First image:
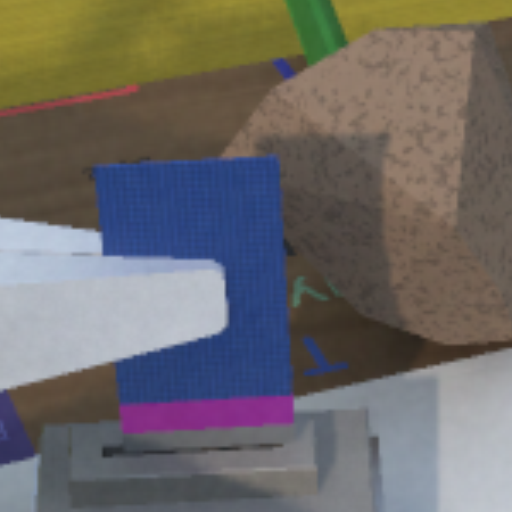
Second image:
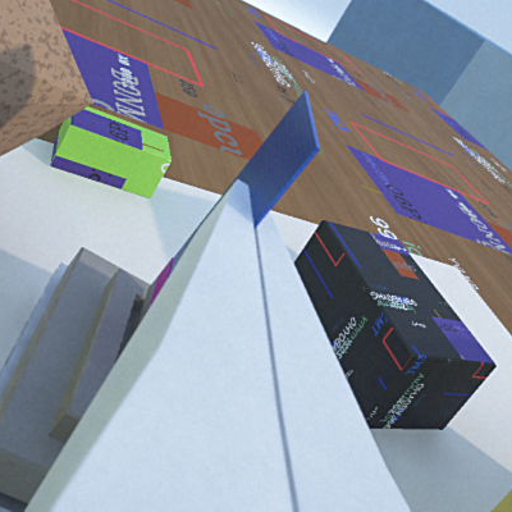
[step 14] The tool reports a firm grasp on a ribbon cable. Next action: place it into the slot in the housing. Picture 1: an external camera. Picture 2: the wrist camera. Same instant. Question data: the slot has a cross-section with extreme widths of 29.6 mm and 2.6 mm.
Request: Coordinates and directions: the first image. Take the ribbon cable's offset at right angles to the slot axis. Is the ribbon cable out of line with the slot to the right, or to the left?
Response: right
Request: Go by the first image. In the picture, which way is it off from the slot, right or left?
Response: right
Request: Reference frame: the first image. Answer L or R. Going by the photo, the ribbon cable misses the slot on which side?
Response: R
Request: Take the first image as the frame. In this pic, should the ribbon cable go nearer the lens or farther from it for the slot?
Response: Farther
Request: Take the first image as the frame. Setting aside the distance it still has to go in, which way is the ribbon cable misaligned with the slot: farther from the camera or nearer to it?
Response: Nearer
